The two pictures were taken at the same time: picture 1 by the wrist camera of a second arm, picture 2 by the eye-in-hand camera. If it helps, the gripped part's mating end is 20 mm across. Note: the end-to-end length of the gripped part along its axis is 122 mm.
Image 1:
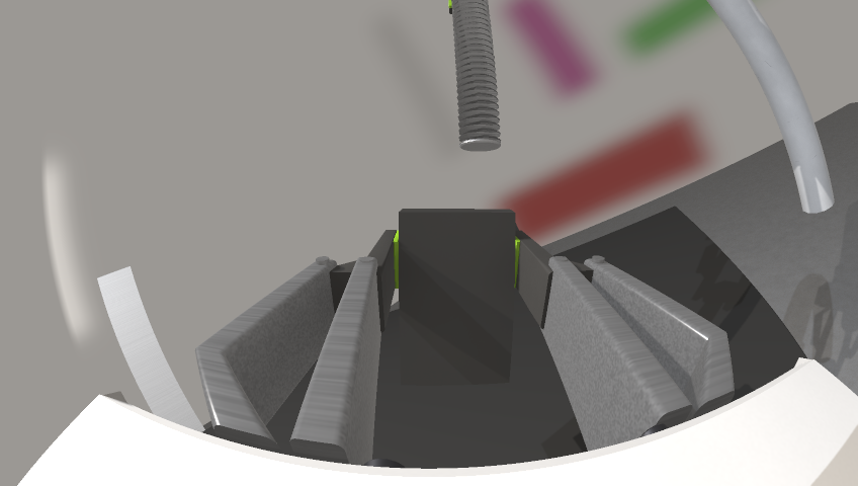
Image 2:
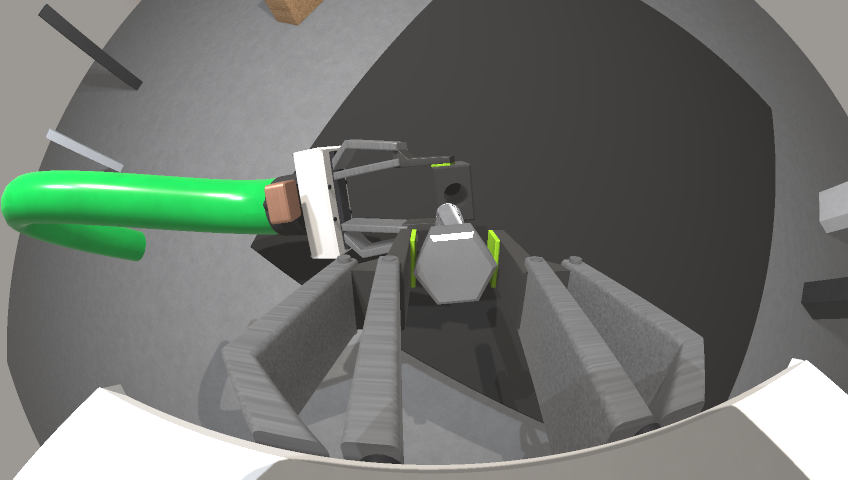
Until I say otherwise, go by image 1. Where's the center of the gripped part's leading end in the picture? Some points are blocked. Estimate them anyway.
[480, 147]

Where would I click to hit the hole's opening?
[456, 211]

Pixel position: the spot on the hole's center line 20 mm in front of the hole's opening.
[455, 170]

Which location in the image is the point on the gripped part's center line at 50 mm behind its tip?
[474, 53]

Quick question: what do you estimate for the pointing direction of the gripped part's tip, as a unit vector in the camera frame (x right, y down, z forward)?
[0.02, 1.00, 0.05]

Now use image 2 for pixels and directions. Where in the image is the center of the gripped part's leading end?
[448, 215]

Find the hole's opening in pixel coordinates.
[456, 195]

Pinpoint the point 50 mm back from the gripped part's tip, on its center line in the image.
[450, 230]

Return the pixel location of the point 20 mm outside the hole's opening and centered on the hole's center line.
[458, 198]

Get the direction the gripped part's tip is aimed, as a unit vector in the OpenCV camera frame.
[0.05, -0.27, 0.96]

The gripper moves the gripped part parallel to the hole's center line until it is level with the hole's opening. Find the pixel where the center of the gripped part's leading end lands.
[446, 208]

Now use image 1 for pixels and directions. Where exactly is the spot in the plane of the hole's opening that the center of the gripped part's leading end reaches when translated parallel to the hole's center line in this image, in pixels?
[481, 210]

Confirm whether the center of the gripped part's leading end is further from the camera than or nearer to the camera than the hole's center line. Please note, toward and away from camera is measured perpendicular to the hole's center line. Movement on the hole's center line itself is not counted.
nearer

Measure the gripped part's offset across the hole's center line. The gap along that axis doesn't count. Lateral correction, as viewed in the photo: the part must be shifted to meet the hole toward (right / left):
Left

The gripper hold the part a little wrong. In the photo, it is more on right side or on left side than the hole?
Right side

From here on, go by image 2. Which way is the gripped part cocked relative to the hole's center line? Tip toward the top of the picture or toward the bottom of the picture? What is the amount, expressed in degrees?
down, 0.9°
